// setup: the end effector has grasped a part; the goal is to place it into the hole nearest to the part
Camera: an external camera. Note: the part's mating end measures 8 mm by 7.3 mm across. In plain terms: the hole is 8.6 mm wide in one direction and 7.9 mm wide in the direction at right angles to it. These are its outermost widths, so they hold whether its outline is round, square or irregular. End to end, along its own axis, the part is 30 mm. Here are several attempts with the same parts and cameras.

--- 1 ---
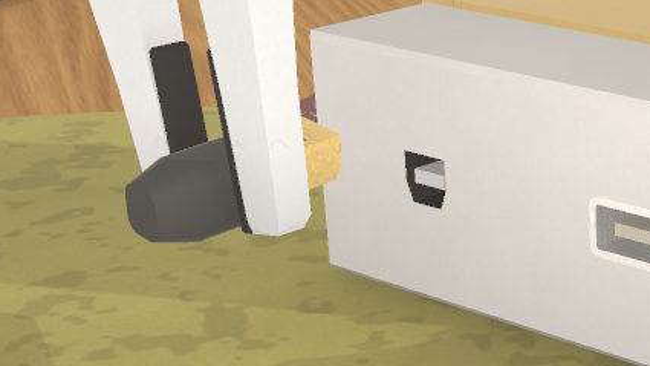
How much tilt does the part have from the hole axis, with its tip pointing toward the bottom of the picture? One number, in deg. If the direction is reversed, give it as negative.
-2

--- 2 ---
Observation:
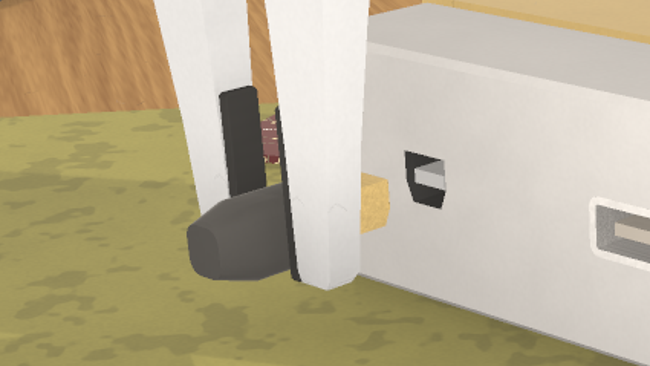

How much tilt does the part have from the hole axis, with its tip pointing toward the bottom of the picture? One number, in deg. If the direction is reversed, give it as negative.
0

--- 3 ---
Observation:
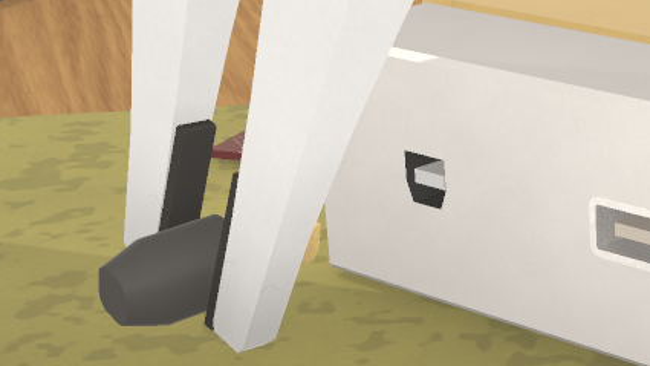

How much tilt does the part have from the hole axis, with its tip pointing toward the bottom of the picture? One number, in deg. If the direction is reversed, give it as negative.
-1

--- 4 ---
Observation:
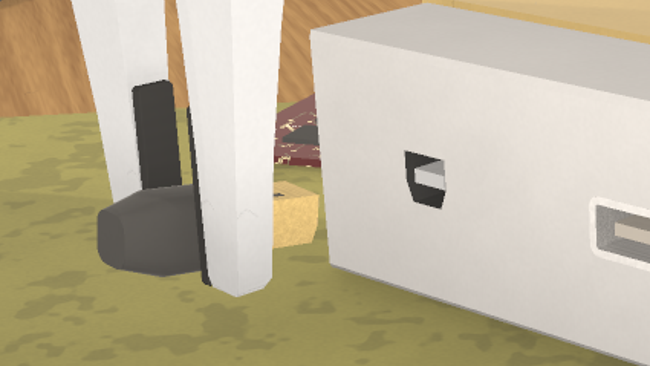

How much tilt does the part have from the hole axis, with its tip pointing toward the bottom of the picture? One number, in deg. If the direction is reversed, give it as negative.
8
